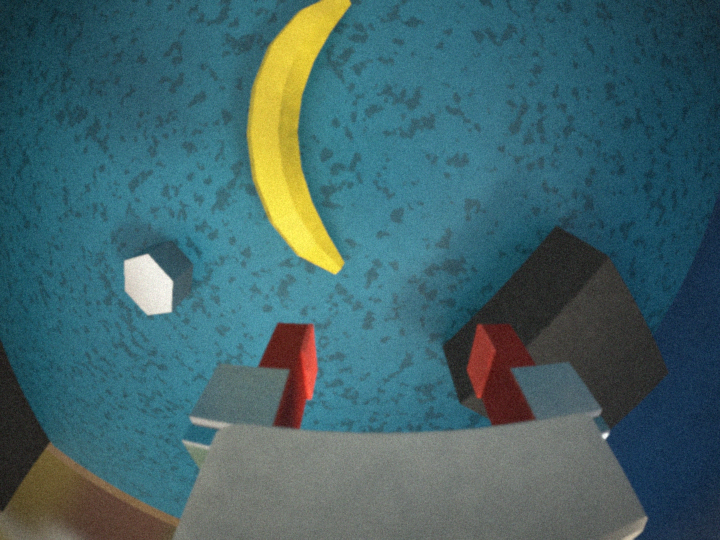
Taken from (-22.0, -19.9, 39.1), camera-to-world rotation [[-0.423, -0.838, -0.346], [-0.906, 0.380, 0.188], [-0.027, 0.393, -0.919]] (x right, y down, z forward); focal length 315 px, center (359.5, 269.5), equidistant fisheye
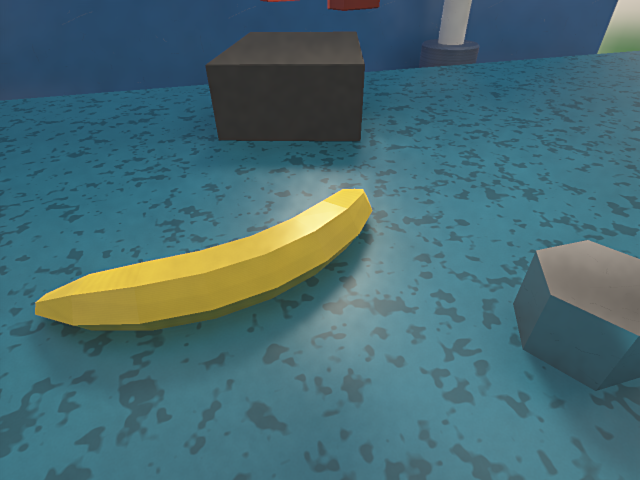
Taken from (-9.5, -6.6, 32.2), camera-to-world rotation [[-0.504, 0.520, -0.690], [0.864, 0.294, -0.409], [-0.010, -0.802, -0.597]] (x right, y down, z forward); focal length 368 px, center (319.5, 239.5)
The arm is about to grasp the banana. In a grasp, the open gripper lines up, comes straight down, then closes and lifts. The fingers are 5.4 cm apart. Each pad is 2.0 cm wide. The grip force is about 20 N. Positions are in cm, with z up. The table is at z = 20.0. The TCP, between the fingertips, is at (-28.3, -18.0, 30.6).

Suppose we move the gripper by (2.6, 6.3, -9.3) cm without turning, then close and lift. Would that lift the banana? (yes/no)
no

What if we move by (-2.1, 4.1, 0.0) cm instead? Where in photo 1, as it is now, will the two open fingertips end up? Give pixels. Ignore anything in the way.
(256, 410) and (386, 417)

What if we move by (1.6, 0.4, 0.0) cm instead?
(280, 313) and (447, 316)

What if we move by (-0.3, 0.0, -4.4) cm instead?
(333, 295) and (447, 296)

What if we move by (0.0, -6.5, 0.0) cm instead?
(500, 275) and (619, 276)
